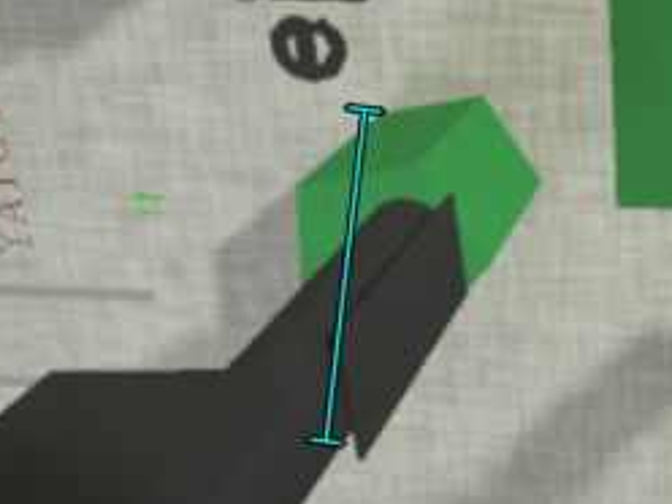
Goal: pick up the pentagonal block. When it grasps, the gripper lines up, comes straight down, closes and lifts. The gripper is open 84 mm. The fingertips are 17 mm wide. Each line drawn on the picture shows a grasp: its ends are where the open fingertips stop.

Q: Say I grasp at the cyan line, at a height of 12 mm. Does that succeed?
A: No
